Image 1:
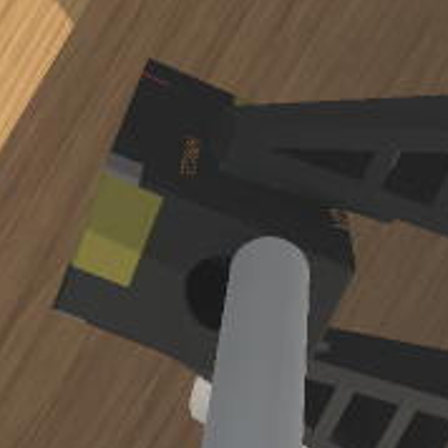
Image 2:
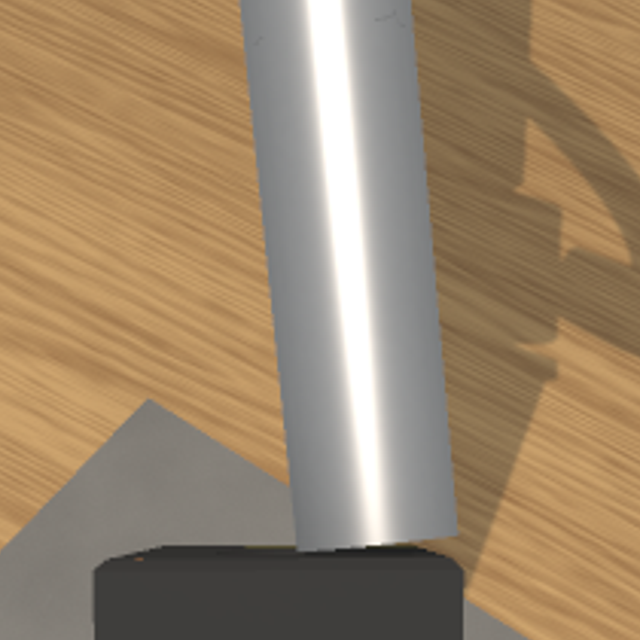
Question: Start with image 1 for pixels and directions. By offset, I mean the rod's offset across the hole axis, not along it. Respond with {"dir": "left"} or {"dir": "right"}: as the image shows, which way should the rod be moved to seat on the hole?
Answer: {"dir": "left"}
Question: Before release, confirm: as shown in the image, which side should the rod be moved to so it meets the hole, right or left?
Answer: Left
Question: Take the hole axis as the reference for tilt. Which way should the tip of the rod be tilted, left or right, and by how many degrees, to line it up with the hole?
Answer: Left, 2 degrees
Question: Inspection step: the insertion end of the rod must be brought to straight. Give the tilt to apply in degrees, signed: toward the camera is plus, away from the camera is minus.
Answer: -5°
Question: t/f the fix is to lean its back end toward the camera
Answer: true
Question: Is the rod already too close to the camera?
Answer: Yes
